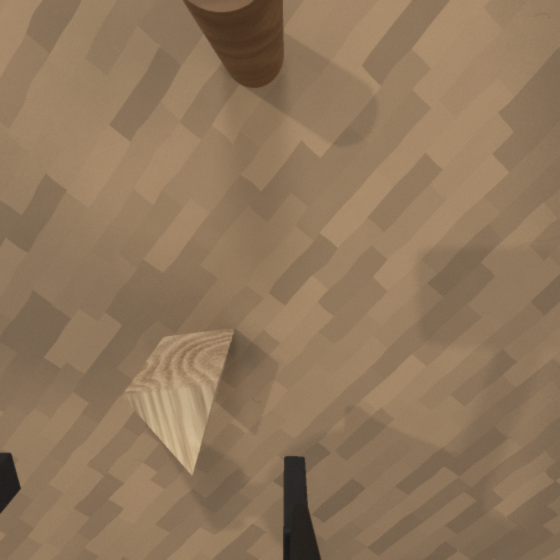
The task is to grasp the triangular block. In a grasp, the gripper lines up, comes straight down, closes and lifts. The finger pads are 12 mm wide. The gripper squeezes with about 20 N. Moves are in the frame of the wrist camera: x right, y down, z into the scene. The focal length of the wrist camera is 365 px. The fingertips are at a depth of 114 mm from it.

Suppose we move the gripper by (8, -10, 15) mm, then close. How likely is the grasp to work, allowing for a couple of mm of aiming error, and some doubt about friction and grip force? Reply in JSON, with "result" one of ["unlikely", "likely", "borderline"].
{"result": "borderline"}

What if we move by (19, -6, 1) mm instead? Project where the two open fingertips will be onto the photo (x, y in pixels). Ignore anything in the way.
(81, 450) and (345, 454)

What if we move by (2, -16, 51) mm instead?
(102, 375) and (286, 377)
